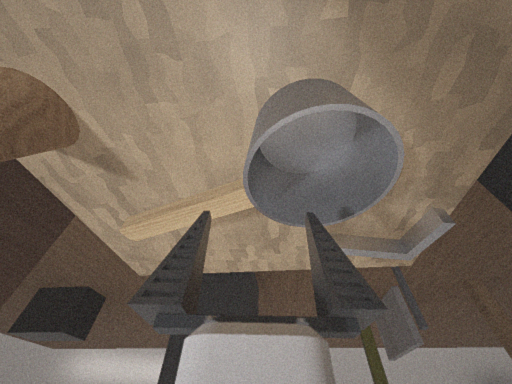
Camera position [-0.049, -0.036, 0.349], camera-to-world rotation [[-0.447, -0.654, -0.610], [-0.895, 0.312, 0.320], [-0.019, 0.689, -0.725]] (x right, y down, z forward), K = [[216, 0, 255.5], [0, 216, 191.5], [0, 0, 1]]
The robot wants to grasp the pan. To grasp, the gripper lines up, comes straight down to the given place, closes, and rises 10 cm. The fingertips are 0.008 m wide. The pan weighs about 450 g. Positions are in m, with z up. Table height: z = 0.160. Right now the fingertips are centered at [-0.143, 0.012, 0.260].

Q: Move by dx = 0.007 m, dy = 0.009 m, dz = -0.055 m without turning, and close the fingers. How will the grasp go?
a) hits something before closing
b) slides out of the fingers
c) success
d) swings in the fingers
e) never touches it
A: c

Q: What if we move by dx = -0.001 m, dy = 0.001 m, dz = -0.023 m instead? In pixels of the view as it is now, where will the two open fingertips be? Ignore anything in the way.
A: [215, 191] and [299, 192]

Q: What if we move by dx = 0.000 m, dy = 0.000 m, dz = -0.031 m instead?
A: [218, 182] and [299, 183]
